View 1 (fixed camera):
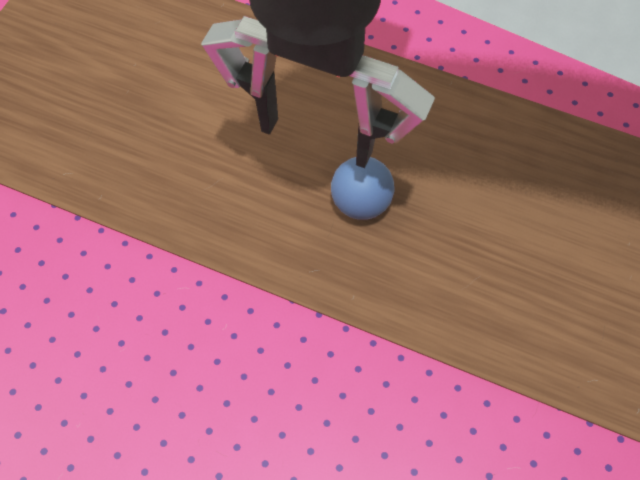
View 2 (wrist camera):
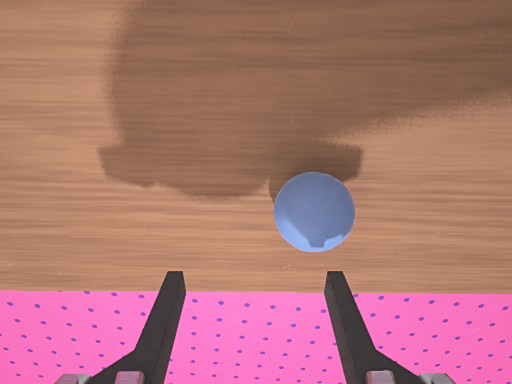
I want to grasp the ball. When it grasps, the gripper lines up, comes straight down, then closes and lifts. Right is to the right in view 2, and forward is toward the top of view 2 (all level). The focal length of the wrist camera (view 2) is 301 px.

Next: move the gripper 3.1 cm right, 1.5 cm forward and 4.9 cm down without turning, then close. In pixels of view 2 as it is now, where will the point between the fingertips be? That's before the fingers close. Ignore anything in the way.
(316, 187)

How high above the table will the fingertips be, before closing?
1.3 cm

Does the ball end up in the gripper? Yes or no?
Yes
